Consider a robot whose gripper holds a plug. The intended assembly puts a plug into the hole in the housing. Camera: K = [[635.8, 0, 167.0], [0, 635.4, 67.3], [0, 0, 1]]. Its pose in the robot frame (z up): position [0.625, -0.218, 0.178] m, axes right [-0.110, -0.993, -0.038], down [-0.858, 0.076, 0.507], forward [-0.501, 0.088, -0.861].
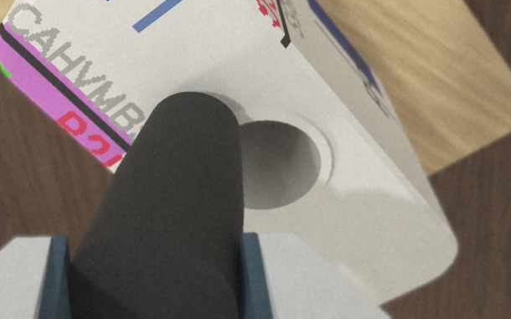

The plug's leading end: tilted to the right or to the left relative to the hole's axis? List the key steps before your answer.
Leading end at x=193, y=132
30 mm back along its center line: x=162, y=254
If it were straight, that would be at x=193, y=269
The difference has a component of 29.3 px to the left
At about 7.65 px/mm, that's 29.3 / 7.65 = 3.8 mm
Its rear end leans asin(3.8 / 30) = 7° that way, so its leading end points to the right
Answer: right
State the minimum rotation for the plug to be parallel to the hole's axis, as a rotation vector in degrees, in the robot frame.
[7, -5, 0]
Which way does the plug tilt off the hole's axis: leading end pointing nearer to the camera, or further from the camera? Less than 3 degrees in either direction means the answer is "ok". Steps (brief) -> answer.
Leading end at x=193, y=132
30 mm back along its center line: x=162, y=254
If it were straight, that would be at x=193, y=269
The difference has a component of 13.7 px nearer to the camera
At about 5.47 px/mm, that's 13.7 / 5.47 = 2.5 mm
Its rear end leans asin(2.5 / 30) = 5° that way, so its leading end points further from the camera
Answer: further
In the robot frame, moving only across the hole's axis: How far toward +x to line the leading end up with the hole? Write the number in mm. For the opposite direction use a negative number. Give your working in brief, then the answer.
Move to the right ≈ 11.7 mm, along [0.00, -1.00, 0.00]
Move further from the camera ≈ 10.5 mm, along [-1.00, 0.00, 0.00]
x: 11.7 × 0.0 + 10.5 × -1.0 = -10.5 mm
Answer: -10.5
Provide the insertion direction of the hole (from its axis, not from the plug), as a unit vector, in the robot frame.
[0.00, 0.00, -1.00]
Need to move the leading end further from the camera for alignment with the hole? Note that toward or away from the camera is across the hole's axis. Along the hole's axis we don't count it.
yes
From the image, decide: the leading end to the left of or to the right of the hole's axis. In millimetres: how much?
left, 11.7 mm
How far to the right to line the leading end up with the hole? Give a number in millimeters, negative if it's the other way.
11.7
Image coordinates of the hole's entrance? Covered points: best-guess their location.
x=263, y=167
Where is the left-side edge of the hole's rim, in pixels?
x=206, y=170
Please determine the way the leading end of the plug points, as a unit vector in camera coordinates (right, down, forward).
[0.17, -0.44, 0.88]
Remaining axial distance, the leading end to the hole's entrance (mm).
2.5 mm
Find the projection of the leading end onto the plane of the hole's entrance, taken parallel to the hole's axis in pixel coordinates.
x=193, y=124
